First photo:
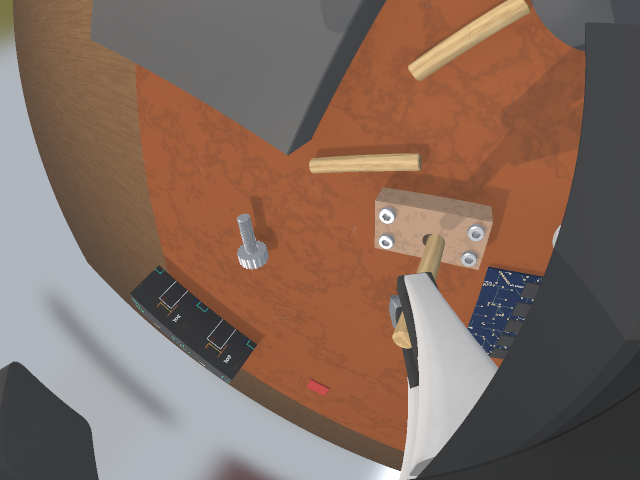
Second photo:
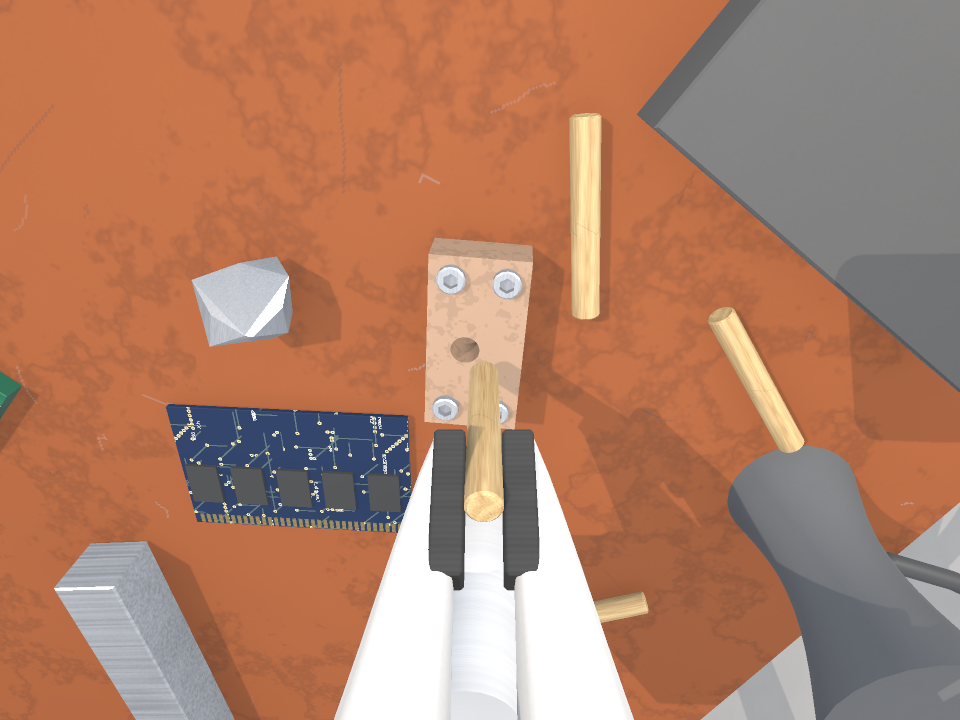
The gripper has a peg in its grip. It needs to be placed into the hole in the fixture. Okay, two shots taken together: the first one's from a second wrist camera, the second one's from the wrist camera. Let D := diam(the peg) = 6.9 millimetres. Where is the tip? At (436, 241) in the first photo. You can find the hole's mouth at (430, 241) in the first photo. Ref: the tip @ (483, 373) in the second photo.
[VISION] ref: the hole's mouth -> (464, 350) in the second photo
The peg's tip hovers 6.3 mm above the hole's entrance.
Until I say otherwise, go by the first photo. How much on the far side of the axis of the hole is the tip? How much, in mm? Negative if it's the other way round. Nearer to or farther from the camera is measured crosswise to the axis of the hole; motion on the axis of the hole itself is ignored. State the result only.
-5.3
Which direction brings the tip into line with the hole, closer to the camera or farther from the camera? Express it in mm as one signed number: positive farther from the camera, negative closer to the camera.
5.3
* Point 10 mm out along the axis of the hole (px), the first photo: (426, 256)
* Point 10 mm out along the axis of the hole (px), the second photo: (461, 370)
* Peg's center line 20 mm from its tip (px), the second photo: (483, 419)
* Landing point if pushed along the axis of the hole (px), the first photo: (438, 231)
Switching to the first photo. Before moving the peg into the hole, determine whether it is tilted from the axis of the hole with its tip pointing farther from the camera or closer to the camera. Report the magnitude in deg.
3° farther
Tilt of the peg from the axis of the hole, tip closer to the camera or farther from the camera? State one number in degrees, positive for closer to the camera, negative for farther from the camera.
-3
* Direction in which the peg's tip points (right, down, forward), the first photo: [0.47, -0.55, 0.69]
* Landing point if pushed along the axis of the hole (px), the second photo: (485, 360)
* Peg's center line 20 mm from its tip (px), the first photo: (426, 274)
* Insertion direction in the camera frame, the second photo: [0.05, -0.48, 0.88]
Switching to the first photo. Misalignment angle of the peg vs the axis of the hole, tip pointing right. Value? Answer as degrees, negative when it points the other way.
2
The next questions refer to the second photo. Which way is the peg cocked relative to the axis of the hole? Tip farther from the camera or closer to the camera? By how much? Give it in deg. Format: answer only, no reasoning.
2° farther
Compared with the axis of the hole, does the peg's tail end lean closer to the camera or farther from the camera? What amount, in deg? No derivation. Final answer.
2° closer
